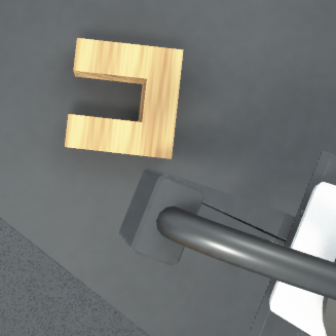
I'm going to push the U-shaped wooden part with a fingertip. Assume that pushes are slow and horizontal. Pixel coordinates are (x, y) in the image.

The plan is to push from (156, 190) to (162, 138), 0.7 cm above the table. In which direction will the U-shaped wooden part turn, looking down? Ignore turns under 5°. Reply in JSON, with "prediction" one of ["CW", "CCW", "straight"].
{"prediction": "CCW"}
